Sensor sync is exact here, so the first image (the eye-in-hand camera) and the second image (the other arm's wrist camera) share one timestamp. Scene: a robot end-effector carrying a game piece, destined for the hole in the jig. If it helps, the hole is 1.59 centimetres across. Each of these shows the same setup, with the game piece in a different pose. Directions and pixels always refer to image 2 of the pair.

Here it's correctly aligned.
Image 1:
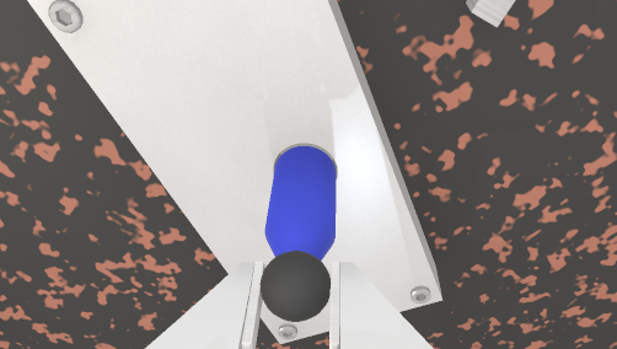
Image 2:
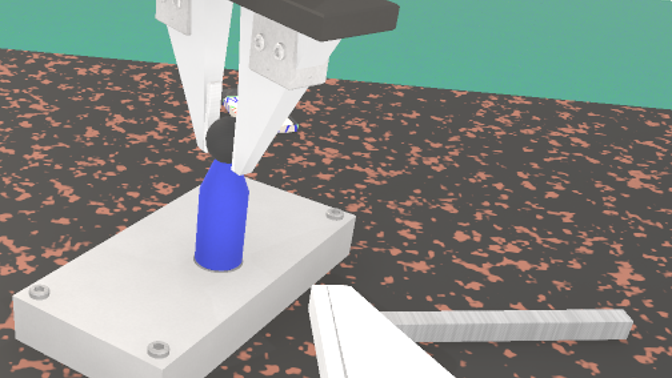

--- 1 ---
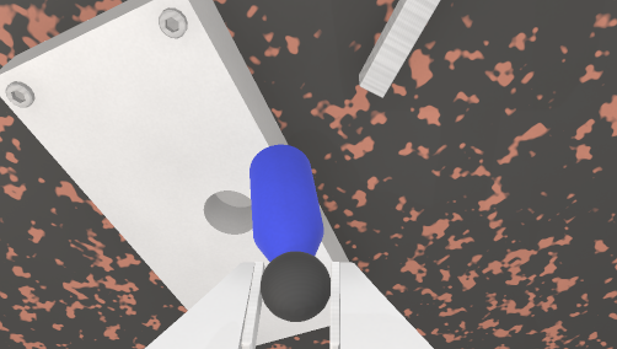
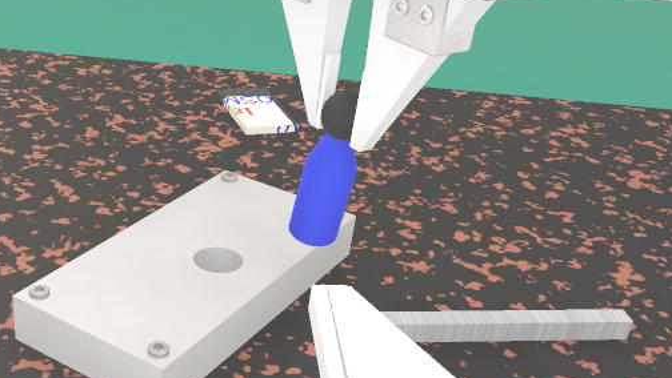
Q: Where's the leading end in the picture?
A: (312, 232)

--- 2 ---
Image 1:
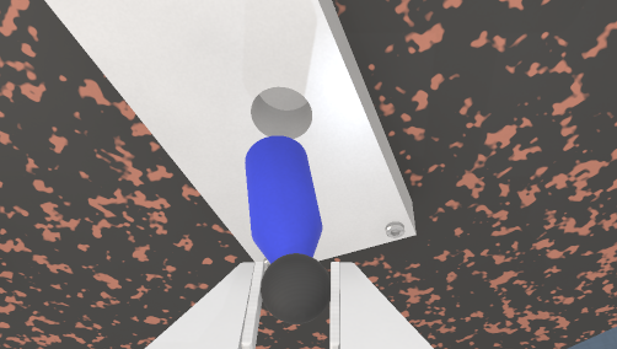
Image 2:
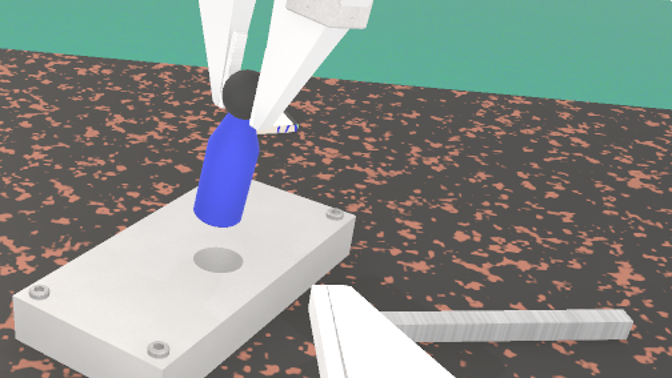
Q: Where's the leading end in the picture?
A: (217, 213)

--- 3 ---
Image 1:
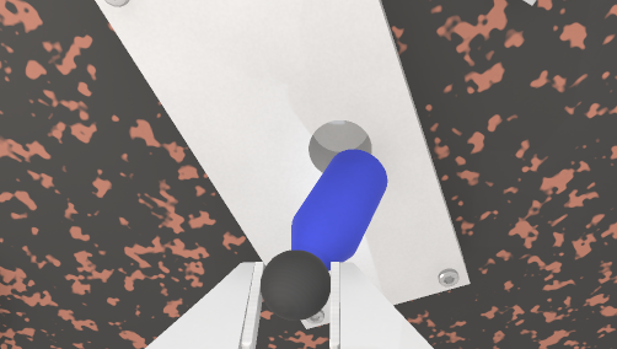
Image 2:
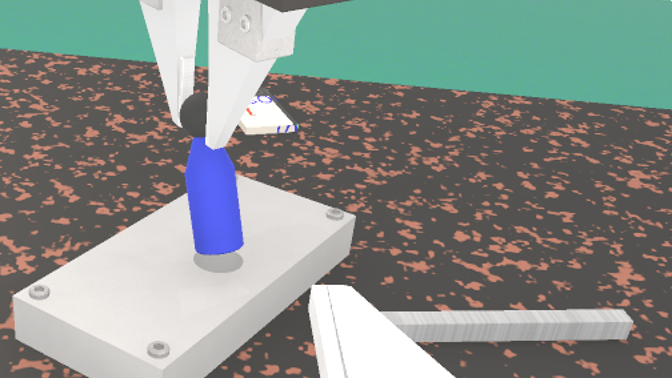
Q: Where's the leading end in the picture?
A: (219, 248)

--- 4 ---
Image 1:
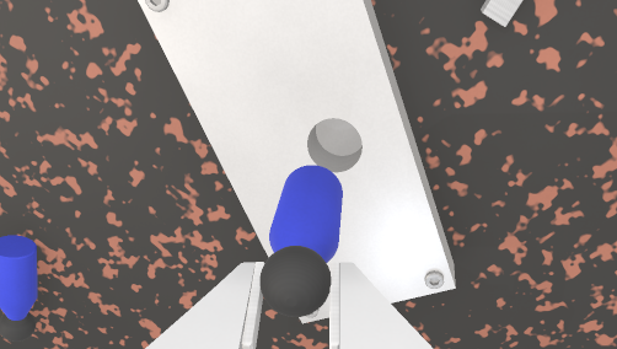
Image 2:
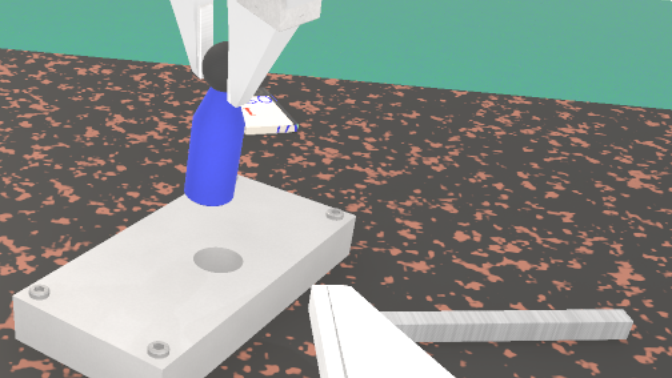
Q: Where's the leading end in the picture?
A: (208, 193)

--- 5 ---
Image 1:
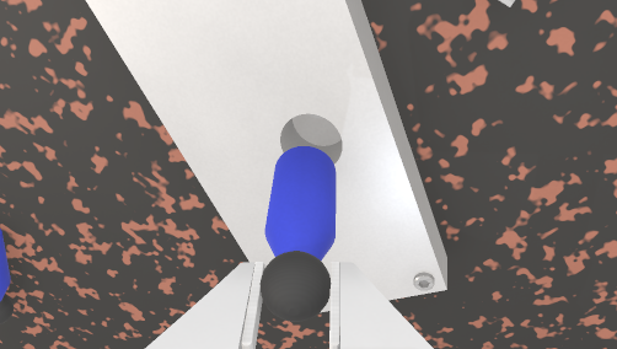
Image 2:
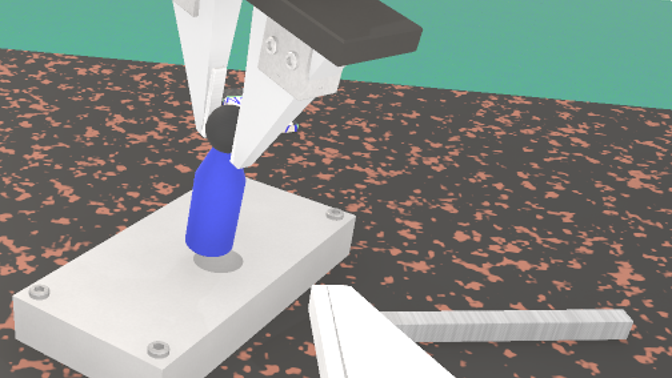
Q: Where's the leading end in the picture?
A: (208, 242)
